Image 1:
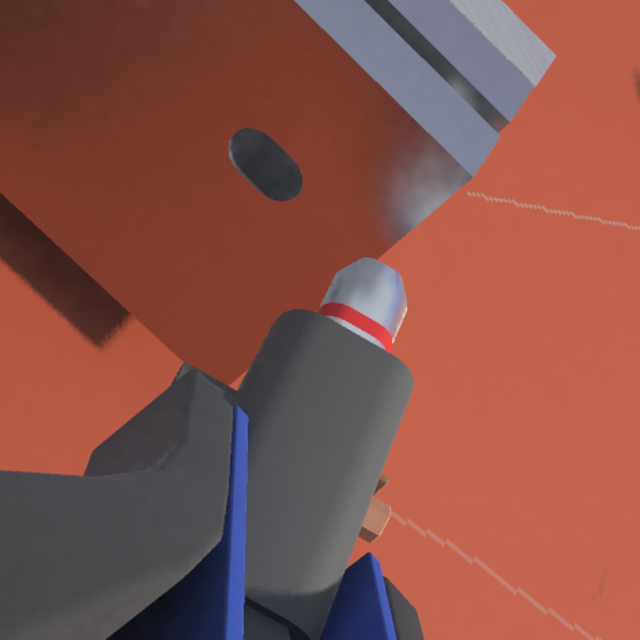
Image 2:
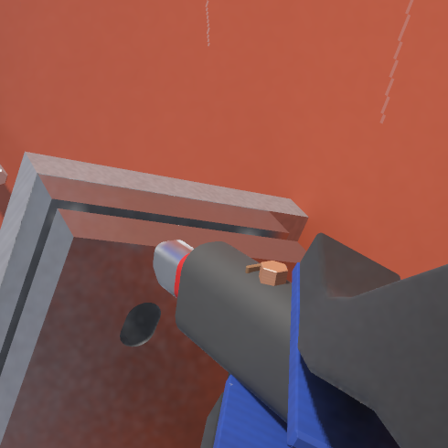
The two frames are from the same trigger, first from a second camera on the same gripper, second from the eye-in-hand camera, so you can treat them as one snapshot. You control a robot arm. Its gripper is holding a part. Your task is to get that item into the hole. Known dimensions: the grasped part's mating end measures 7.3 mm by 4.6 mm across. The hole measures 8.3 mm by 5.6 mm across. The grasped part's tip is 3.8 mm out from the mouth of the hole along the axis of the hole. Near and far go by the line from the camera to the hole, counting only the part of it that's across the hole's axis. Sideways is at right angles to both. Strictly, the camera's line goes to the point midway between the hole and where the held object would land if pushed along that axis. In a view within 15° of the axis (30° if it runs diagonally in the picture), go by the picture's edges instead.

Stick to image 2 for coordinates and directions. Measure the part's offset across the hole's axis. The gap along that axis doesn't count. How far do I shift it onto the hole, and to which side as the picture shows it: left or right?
8 mm to the left

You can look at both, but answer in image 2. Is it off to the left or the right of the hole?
right

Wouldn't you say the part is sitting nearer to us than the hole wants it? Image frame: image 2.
Yes

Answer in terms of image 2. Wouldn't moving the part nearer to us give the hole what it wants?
No

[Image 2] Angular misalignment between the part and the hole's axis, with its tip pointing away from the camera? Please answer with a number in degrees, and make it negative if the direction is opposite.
+2

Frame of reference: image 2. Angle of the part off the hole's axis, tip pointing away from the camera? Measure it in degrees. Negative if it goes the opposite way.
+2

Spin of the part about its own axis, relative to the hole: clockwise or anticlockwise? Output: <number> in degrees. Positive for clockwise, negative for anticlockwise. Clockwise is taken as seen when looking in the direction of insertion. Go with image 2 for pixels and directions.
-10

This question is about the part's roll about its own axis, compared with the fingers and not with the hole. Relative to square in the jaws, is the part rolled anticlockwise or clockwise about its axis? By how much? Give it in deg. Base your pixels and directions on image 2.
18° anticlockwise

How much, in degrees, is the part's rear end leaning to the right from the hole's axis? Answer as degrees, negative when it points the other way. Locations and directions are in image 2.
+12
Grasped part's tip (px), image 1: (379, 273)
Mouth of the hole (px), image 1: (265, 165)
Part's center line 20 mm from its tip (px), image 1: (303, 442)
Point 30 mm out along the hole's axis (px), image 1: (96, 346)
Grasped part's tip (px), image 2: (162, 256)
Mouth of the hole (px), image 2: (140, 324)
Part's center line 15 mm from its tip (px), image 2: (224, 302)
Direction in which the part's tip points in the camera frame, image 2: [-0.64, -0.37, 0.67]
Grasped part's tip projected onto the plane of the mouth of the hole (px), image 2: (152, 242)
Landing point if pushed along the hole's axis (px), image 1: (394, 252)

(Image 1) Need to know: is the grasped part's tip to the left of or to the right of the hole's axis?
Right

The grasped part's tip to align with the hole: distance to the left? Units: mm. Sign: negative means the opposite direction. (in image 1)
+15
